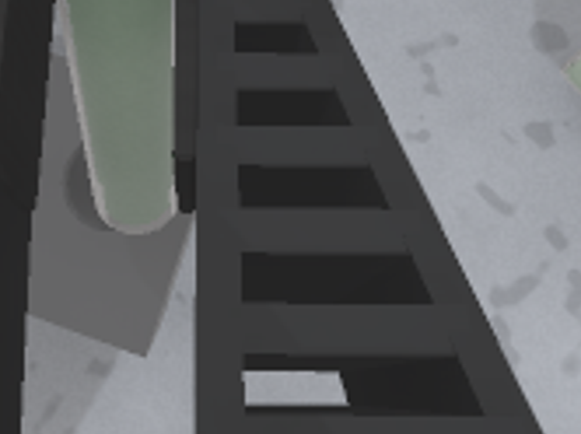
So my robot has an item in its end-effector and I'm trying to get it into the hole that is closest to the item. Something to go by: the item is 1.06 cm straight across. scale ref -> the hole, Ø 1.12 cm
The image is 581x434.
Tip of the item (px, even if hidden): (137, 196)
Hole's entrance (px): (109, 181)
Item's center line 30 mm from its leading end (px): (125, 58)
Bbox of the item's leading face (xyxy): [99, 161, 176, 233]
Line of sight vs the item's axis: 25 deg
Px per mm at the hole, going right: 7.7

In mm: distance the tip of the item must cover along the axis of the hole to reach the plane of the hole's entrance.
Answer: Unclear from nearly end-on: roughly 0 to 7 mm. A side view would settle it.
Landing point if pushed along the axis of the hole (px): (140, 198)
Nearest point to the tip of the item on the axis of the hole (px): (105, 178)

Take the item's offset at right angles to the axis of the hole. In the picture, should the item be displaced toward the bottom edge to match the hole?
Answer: No

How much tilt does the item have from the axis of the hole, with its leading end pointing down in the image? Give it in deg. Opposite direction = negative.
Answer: 22

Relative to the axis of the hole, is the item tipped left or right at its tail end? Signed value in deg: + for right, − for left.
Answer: 1
